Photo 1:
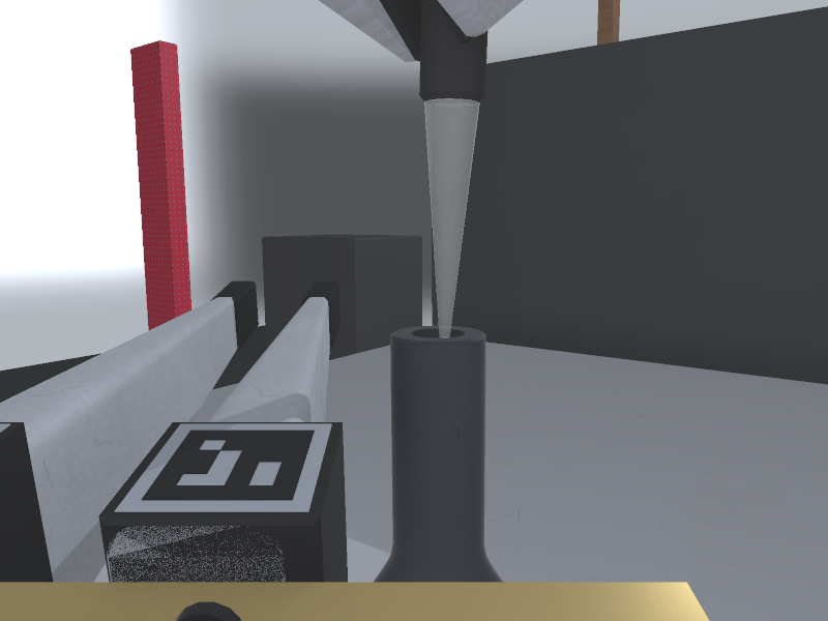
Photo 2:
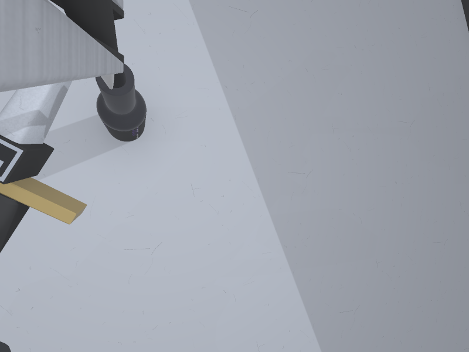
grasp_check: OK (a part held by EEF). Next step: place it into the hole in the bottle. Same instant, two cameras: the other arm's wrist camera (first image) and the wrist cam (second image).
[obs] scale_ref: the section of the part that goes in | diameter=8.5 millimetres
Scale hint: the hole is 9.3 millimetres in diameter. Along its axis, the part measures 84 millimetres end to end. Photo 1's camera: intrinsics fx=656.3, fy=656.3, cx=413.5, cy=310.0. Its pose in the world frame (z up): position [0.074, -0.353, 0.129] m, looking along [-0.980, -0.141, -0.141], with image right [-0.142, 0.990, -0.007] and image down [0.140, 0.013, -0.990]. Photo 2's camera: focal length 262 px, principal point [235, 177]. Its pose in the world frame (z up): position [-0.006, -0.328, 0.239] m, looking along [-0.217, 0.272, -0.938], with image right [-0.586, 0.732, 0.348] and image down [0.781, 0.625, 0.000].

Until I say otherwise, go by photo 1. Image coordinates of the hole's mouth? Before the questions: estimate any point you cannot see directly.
[438, 333]
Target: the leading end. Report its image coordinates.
[444, 337]
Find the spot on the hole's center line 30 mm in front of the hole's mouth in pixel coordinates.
[437, 152]
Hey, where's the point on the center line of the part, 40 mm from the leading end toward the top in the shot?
[452, 80]
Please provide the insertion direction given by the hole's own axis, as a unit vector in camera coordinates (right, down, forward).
[0.01, 0.99, 0.14]
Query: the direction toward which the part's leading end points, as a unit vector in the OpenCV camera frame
[-0.02, 0.99, 0.16]
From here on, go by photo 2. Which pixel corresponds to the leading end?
[111, 87]
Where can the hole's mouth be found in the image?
[115, 77]
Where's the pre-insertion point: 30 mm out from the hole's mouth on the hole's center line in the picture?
[107, 46]
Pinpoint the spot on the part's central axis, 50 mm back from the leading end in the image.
[96, 34]
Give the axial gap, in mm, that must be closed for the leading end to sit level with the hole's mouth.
0.2 mm
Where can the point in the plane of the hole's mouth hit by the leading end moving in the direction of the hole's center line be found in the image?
[111, 87]
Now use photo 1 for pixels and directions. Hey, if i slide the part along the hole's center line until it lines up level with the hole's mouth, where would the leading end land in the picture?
[444, 338]
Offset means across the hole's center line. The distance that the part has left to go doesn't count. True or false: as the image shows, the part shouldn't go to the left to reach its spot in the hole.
False
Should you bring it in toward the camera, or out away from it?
Out away from it
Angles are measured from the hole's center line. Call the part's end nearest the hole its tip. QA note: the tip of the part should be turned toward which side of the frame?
Right
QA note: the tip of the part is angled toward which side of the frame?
Left
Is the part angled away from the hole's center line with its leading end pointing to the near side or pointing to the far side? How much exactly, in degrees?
Far side, 1°
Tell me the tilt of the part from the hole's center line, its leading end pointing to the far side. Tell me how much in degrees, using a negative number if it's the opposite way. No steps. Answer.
1
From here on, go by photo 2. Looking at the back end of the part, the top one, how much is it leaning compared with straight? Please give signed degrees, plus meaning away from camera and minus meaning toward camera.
-2°
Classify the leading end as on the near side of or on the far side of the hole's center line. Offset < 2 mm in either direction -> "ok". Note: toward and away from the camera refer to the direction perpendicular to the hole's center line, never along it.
Near side
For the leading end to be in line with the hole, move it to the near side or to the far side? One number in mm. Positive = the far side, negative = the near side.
4.1
